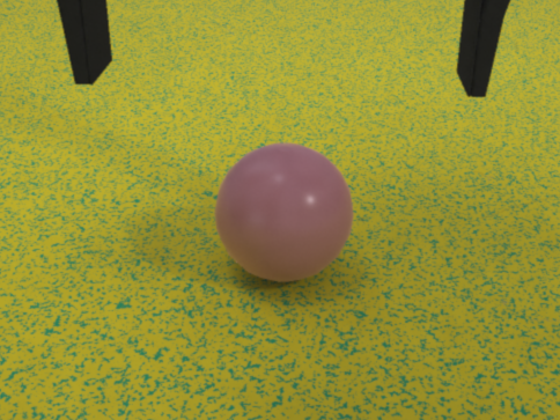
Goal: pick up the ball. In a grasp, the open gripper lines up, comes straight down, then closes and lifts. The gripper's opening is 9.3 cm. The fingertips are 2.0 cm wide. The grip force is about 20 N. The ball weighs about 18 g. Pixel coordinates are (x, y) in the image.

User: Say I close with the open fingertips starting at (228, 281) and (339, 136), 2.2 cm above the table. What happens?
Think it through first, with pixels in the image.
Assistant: Way in: clear.
The fingers overlap it by 1.7 cm from their tips.
Width at the pads: 3.7 cm
Once gripped, the pads press on it about 10° from head-on.
Weight: about 18 g
Center of mass: (284, 212), 0.1 cm horizontally from the middle of where it's gripped
The pads can hold that.
Answer: It's held firmly, and lifts cleanly.
